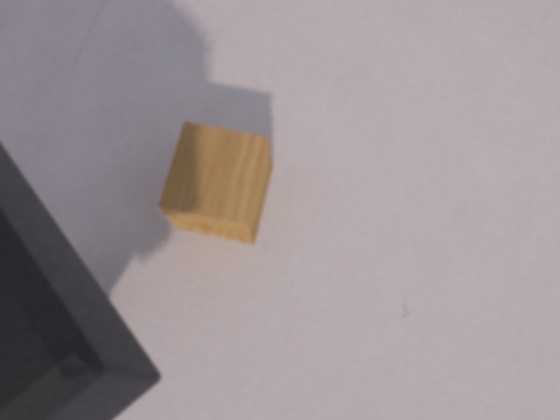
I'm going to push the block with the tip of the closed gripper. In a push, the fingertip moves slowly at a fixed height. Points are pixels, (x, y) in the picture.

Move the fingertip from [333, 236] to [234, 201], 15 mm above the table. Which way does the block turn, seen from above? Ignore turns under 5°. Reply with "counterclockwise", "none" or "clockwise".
clockwise

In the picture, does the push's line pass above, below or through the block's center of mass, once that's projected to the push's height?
Below it

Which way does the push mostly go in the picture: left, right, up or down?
left
